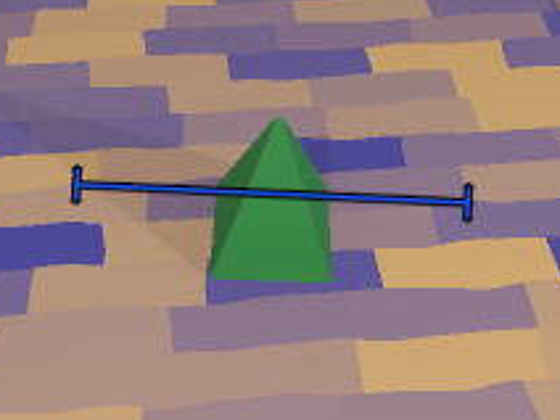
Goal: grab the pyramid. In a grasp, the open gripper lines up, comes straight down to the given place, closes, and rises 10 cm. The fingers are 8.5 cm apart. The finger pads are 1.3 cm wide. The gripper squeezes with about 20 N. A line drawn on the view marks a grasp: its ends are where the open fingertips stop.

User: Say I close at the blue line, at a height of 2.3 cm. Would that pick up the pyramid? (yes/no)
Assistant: yes
